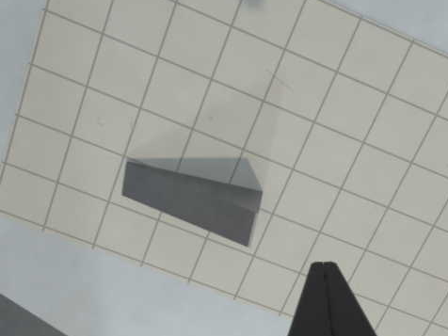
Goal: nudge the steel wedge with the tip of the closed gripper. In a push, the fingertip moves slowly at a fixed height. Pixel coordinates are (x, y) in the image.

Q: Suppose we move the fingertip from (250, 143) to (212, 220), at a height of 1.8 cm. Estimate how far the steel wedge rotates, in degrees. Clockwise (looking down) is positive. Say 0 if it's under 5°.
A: 18
